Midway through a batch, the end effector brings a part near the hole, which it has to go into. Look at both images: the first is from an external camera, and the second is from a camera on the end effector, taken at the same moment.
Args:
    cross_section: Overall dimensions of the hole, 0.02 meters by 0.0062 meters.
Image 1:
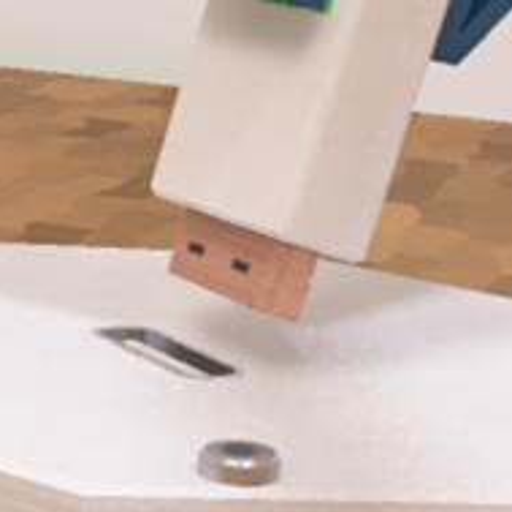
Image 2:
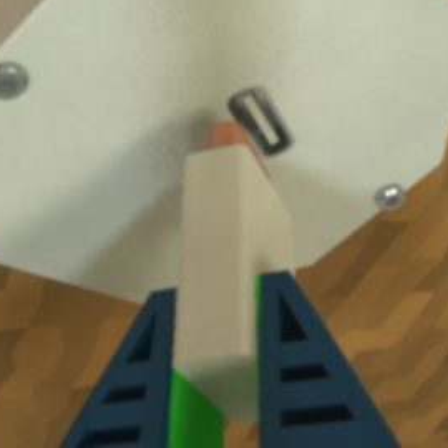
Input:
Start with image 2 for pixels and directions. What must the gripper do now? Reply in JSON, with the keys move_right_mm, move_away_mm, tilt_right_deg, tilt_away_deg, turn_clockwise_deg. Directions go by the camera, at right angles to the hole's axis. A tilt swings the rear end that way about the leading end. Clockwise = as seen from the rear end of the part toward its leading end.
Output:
{"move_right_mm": 5.7, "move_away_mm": 2.2, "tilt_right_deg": 16, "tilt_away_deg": -2, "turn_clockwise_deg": -1}
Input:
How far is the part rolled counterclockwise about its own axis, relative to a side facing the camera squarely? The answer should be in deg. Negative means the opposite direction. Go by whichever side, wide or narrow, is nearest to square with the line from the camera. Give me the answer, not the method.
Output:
20
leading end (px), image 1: [230, 296]
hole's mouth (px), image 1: [166, 351]
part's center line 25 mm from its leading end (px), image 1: [308, 49]
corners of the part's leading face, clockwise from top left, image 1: [160, 269], [204, 282], [305, 324], [259, 311]
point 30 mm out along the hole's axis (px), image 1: [187, 44]
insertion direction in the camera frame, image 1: [-0.08, 0.92, 0.38]
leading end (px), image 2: [240, 151]
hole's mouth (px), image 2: [262, 123]
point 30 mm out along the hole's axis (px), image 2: [316, 265]
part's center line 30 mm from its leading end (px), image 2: [241, 324]
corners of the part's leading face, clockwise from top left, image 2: [205, 124], [236, 118], [271, 177], [243, 182]
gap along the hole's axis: 6 mm
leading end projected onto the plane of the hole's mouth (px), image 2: [231, 127]
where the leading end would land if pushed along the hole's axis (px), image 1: [225, 355]
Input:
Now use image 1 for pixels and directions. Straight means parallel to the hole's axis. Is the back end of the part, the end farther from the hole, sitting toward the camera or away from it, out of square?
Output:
Away from it
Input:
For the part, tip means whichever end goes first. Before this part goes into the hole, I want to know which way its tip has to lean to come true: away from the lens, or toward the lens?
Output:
Away from the lens
